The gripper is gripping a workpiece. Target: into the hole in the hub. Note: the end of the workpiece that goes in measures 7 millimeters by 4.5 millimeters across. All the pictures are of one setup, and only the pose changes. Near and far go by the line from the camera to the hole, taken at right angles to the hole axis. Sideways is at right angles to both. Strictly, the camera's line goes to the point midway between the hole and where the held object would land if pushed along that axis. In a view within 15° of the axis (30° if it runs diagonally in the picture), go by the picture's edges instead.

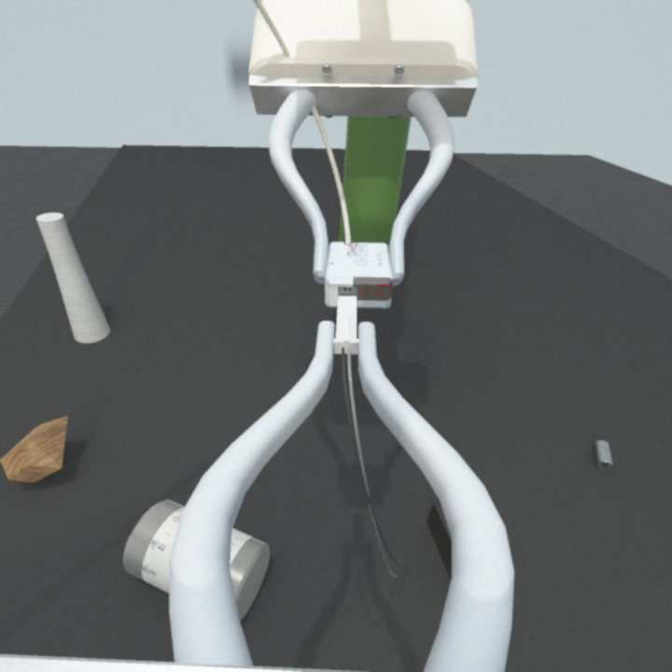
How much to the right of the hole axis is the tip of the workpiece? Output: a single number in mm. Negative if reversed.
0.0
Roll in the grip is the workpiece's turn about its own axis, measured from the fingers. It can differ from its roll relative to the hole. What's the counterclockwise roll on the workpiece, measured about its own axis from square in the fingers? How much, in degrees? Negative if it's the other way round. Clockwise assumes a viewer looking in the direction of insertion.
0
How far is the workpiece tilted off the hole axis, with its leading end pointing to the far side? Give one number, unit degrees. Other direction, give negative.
0

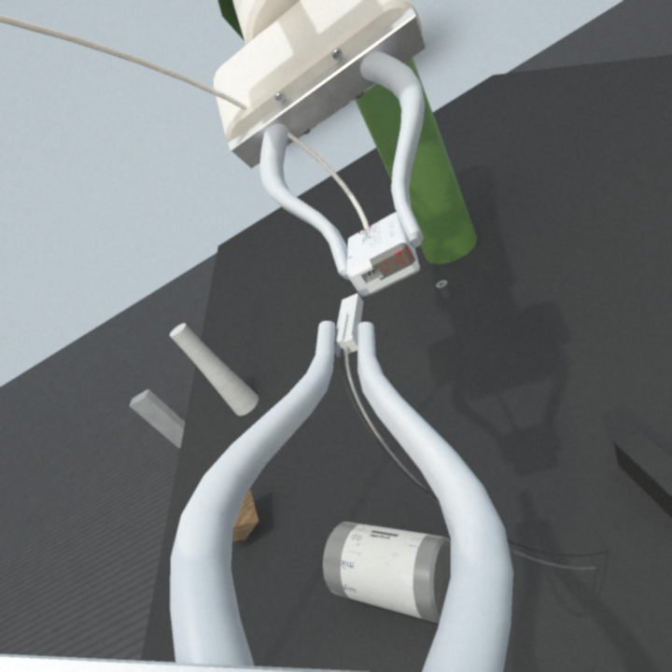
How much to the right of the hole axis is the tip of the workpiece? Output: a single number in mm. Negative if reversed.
-7.8
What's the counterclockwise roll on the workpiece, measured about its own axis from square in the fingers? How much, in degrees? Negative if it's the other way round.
31
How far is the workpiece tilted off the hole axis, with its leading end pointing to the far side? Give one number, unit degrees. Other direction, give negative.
0

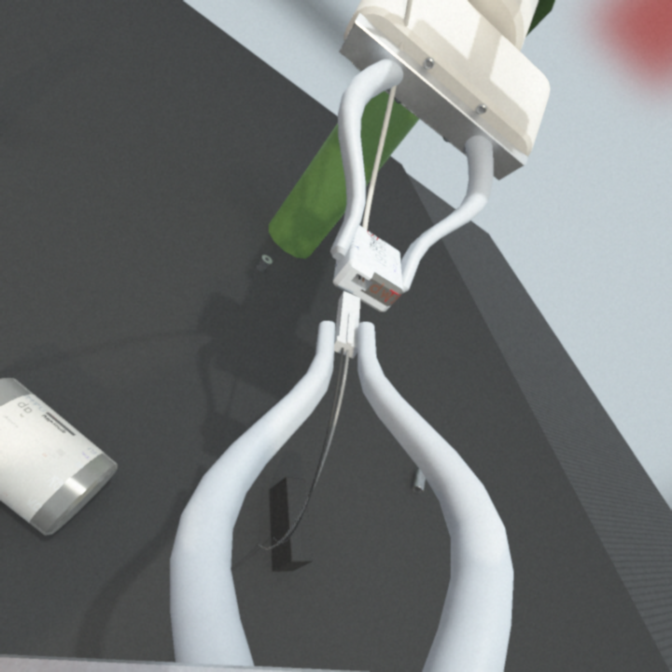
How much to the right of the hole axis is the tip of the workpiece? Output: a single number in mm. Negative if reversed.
-4.3
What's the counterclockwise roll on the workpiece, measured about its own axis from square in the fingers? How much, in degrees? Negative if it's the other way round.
-25
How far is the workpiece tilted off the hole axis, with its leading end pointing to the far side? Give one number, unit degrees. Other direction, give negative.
0

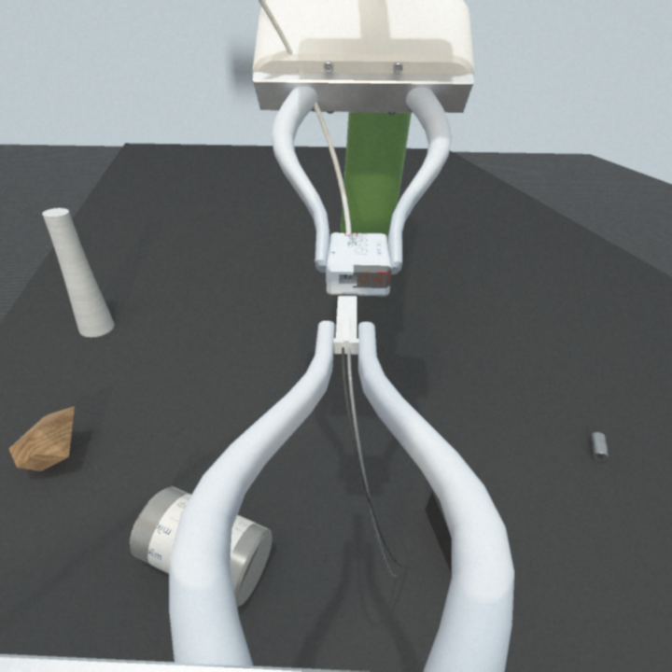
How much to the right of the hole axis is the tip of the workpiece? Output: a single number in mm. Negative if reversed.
0.0
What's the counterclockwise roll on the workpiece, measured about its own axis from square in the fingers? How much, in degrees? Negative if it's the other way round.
0
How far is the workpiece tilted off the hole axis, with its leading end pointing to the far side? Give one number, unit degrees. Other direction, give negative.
0

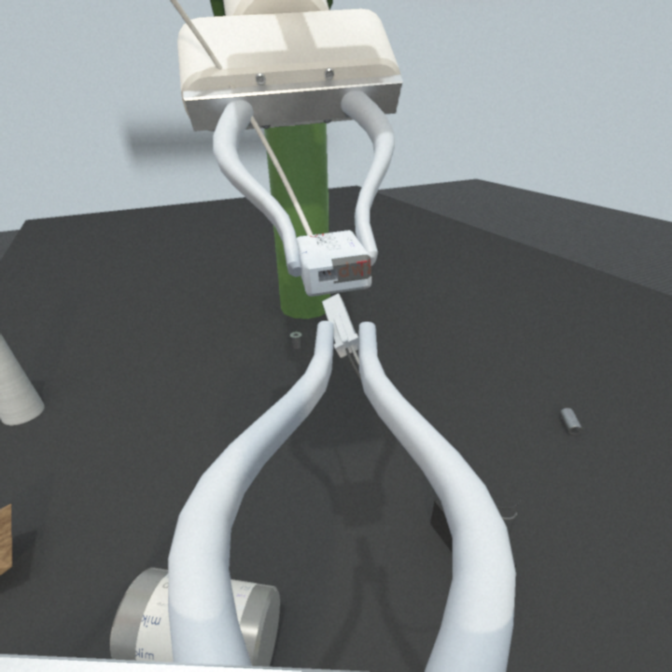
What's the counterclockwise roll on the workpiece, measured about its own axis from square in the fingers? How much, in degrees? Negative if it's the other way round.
24
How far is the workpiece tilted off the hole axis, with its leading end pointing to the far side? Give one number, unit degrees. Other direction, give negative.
-6

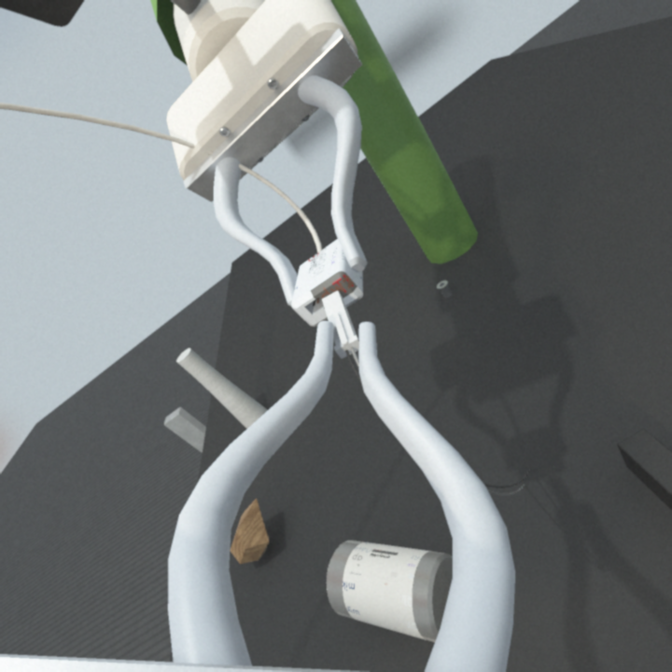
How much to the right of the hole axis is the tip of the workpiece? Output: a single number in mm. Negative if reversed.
6.3
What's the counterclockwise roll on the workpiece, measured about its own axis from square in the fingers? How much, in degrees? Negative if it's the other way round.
27
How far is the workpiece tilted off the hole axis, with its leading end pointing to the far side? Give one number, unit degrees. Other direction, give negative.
-3

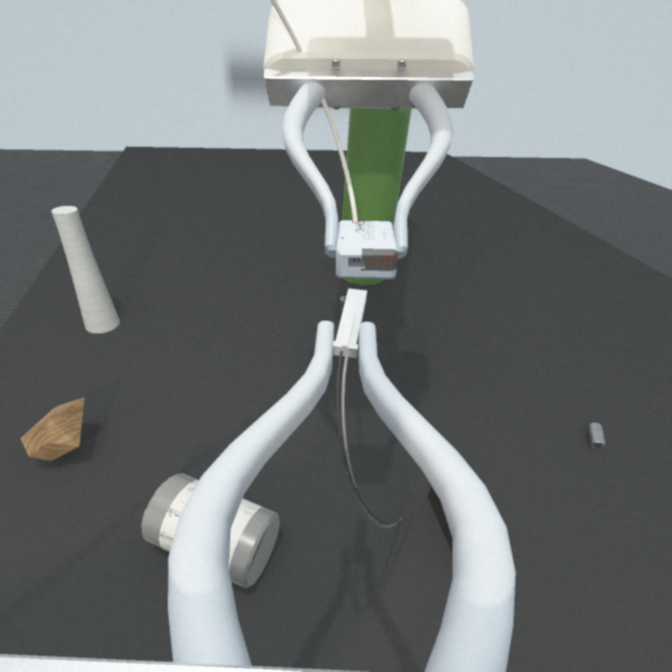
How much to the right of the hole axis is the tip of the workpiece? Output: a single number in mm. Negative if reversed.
0.2
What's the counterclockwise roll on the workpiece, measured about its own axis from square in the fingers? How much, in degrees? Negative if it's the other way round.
1
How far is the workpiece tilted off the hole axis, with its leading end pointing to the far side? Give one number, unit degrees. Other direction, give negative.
-12

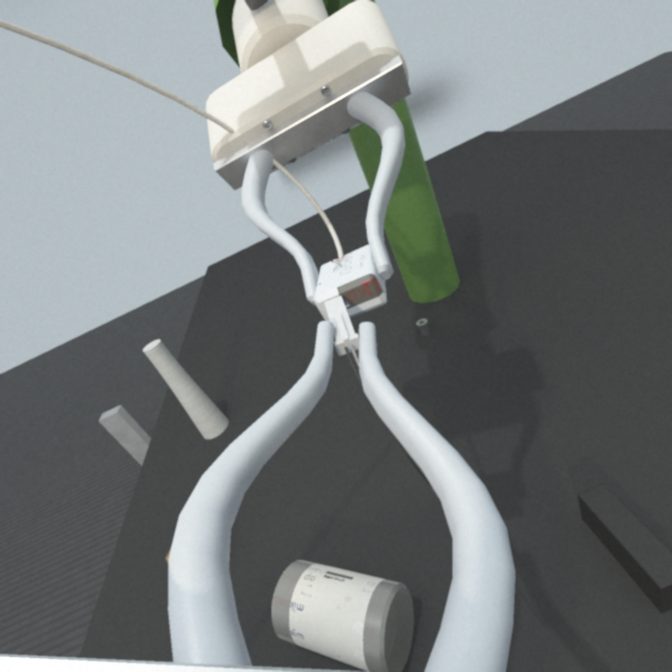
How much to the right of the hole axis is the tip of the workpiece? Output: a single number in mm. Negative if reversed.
-1.6
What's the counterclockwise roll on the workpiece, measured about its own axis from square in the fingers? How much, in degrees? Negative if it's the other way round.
19
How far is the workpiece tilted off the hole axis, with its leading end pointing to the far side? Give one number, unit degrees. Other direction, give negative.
0
